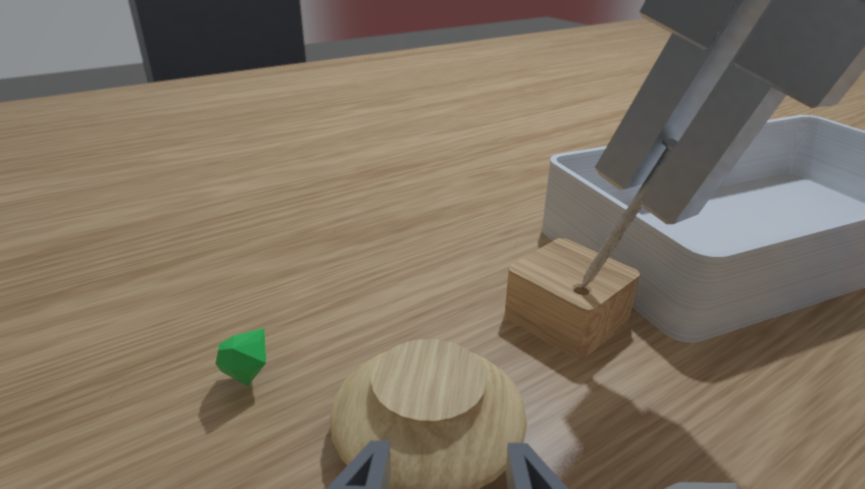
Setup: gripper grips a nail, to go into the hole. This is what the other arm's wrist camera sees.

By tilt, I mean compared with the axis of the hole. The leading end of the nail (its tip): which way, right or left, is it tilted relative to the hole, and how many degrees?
Left, 19.1°
